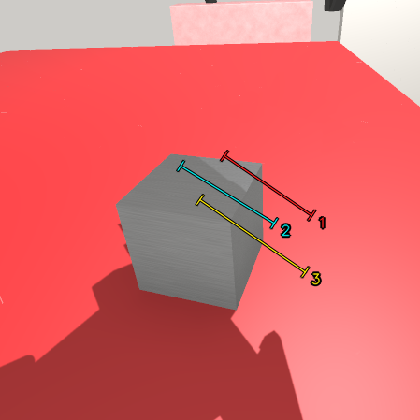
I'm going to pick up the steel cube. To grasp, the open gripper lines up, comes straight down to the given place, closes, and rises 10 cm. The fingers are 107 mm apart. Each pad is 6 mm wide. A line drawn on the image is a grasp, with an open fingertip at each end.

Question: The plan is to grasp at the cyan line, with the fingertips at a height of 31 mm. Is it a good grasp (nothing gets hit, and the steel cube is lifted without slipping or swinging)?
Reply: No.
